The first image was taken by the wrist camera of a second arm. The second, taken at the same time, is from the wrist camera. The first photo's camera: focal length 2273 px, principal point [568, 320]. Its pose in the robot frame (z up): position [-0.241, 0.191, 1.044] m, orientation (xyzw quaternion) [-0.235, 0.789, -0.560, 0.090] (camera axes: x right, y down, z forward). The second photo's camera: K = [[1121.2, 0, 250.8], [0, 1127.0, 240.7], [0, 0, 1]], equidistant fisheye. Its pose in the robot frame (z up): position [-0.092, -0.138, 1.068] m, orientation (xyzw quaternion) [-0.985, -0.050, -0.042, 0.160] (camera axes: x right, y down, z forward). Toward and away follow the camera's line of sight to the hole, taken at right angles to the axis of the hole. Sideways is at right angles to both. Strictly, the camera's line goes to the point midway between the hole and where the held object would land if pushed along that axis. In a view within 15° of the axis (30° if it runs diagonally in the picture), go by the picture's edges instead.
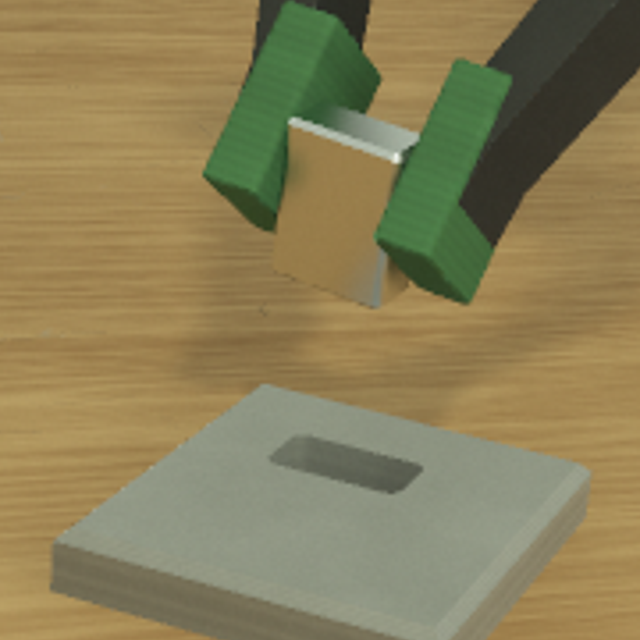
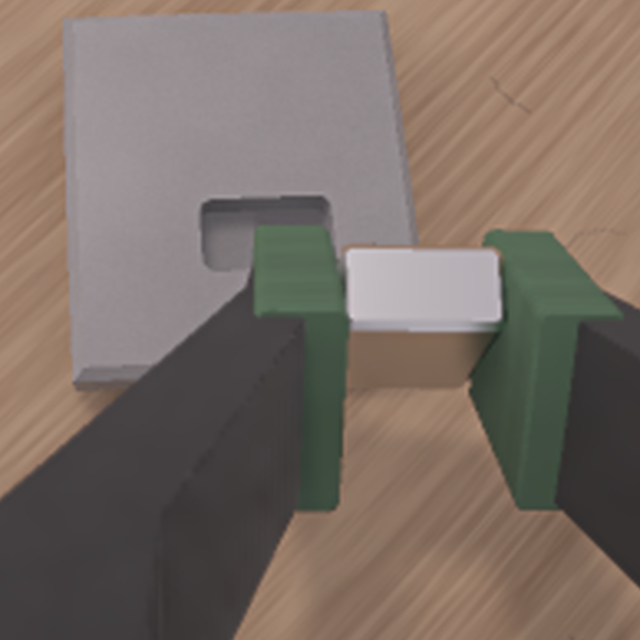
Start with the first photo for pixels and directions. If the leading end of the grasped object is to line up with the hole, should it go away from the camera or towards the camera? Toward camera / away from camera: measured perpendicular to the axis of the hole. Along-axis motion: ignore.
towards
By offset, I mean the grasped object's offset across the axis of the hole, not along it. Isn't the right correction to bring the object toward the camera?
Yes
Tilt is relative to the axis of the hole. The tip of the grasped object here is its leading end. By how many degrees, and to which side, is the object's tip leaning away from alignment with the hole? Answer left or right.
2 degrees, left
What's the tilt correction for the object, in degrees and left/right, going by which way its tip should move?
2° right
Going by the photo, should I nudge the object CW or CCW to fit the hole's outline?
Nudge it 6° CCW.
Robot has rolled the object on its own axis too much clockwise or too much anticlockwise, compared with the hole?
clockwise
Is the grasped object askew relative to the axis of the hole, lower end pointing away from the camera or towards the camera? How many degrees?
away, 7°
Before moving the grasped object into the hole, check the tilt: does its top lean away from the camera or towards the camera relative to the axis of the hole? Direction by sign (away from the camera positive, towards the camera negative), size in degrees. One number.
-7
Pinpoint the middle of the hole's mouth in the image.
[345, 463]
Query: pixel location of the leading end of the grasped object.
[339, 281]
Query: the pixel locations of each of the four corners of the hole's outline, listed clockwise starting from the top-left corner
[262, 461], [297, 432], [427, 466], [396, 496]
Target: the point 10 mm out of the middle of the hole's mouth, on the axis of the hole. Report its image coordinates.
[351, 403]
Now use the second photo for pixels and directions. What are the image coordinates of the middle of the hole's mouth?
[267, 232]
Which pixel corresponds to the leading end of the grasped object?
[394, 353]
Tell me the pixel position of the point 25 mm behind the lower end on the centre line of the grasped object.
[421, 291]
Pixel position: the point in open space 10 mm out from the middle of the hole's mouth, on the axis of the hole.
[275, 212]
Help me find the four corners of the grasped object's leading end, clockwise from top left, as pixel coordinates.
[329, 322], [456, 323], [459, 384], [329, 383]
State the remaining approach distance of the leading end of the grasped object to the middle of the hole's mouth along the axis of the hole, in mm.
18.6 mm
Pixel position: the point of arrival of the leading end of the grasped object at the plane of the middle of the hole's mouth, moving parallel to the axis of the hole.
[368, 378]
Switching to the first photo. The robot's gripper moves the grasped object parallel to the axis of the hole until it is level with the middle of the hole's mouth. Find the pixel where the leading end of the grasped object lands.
[329, 388]
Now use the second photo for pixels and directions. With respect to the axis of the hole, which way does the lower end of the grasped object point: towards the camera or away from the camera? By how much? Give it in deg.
towards, 2°
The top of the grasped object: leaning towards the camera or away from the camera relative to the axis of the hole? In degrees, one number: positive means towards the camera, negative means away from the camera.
-2
